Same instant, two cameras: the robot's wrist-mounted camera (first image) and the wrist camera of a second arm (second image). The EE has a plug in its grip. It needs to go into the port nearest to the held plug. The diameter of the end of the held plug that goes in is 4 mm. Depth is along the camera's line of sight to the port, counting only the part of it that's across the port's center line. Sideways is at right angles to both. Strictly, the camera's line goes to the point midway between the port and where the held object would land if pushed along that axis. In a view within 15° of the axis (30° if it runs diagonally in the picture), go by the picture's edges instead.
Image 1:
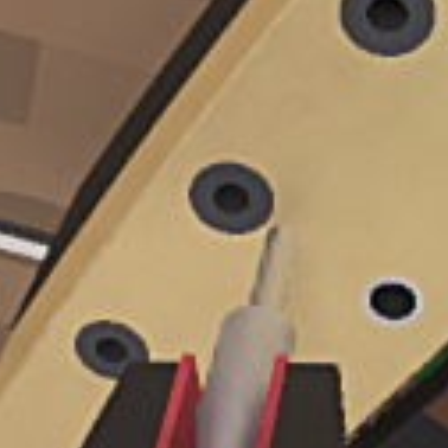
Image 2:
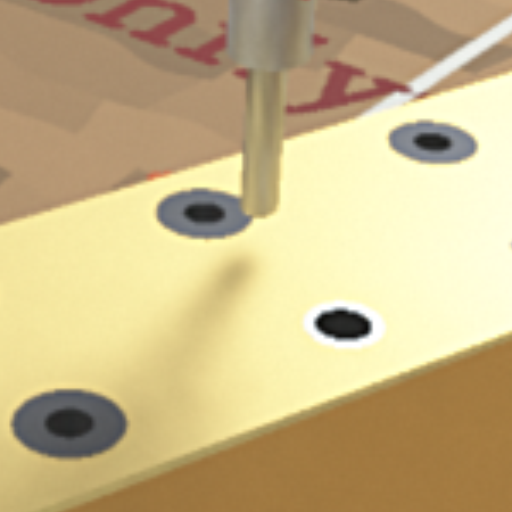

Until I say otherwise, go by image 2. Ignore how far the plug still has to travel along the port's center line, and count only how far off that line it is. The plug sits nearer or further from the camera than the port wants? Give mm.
Nearer, 5 mm.

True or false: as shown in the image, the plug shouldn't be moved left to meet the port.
False

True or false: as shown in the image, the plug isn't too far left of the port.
True
